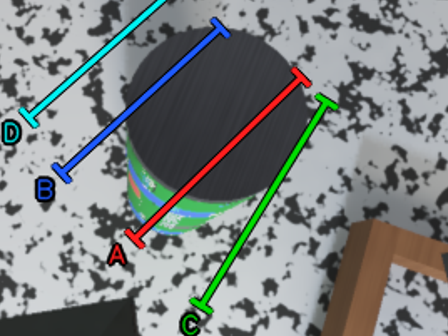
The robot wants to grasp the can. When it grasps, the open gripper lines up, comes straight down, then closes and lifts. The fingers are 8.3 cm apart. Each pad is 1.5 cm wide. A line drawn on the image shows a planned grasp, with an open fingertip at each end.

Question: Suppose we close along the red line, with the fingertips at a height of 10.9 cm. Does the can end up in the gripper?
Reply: Yes
